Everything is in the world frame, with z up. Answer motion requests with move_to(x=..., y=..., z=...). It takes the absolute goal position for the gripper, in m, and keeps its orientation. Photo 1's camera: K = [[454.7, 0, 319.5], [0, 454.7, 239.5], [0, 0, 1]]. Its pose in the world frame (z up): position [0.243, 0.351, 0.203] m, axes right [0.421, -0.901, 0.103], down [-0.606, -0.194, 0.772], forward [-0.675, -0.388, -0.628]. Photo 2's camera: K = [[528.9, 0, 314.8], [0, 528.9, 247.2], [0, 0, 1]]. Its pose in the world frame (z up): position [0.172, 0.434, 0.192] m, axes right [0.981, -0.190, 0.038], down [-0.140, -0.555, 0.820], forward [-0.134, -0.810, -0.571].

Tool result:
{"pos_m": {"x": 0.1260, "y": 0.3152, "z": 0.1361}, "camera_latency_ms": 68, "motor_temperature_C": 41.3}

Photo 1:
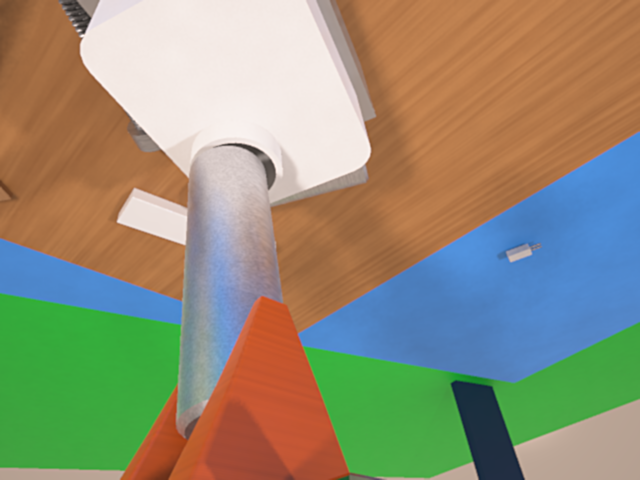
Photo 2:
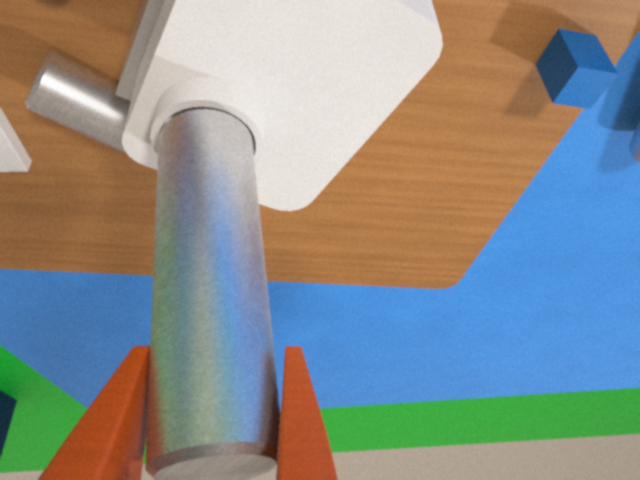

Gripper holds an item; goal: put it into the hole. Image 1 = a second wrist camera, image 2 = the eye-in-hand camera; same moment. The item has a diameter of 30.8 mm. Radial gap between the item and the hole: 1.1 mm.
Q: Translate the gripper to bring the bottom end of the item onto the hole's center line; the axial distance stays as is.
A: move_to(x=0.1250, y=0.3111, z=0.1361)
